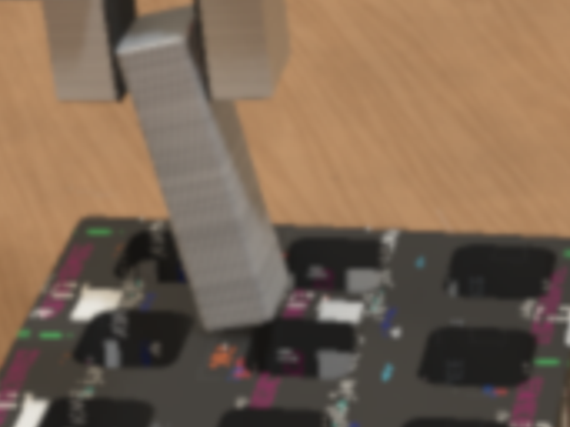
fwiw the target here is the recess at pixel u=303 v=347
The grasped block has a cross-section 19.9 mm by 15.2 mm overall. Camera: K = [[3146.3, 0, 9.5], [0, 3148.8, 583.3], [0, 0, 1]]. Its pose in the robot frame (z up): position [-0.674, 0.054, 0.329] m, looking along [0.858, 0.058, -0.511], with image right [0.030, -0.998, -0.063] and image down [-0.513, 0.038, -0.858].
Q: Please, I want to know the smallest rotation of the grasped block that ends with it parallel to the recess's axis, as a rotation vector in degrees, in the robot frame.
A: [14, -2, 0]
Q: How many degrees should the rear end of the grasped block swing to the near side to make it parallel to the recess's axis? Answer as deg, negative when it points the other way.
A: 2
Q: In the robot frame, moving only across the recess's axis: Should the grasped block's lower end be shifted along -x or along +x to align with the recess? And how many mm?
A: 14.1 mm -x
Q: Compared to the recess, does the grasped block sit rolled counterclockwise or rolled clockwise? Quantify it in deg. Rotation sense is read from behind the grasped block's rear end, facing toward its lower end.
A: 2° clockwise
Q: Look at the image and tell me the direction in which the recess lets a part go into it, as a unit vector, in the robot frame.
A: [0.00, 0.00, -1.00]
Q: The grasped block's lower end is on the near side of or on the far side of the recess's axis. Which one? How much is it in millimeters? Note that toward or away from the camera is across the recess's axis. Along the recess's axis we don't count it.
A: 13.8 mm to the far side
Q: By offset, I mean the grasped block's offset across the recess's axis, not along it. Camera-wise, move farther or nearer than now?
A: Nearer
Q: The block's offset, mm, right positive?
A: -11.5 mm
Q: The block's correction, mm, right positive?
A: 11.5 mm
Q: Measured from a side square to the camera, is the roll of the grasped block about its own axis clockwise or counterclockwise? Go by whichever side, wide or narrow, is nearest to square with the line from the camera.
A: Clockwise
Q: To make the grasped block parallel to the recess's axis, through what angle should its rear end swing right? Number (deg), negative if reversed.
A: 15
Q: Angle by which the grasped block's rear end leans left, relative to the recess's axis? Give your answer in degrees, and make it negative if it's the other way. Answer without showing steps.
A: 15
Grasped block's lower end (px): (247, 306)
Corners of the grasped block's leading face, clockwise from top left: (225, 291), (287, 280), (270, 321), (206, 331)
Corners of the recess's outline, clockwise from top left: (260, 315), (367, 321), (347, 380), (237, 374)
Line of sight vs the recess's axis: 63°
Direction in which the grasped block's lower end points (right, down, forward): [0.31, 0.84, 0.44]
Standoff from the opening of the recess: 3.2 mm
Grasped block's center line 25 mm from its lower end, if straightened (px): (244, 198)
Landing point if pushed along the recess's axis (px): (248, 319)
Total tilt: 15°
